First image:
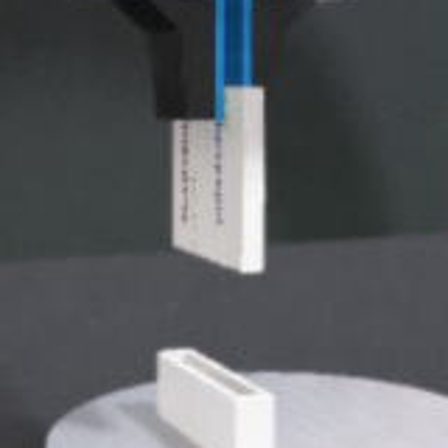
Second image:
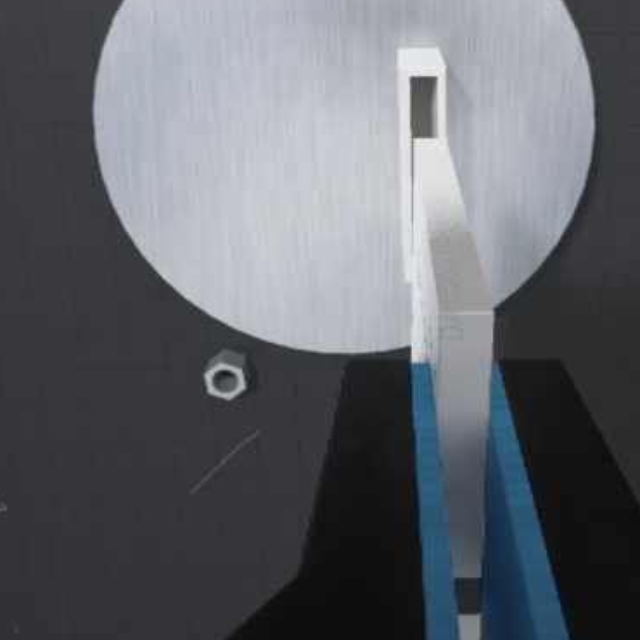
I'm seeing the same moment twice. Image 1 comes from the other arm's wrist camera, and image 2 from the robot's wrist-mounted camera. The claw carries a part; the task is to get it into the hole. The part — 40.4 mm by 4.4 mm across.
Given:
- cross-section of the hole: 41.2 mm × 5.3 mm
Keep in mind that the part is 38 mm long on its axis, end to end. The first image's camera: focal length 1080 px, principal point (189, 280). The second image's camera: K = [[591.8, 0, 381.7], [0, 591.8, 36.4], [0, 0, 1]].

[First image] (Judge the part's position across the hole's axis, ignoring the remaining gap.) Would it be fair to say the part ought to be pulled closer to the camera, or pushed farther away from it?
pulled
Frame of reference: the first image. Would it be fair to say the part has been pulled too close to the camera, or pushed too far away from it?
pushed
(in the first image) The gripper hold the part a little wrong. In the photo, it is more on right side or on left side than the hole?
Right side
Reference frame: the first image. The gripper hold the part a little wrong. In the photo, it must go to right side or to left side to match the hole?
Left side
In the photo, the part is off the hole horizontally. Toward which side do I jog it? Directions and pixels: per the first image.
The left side
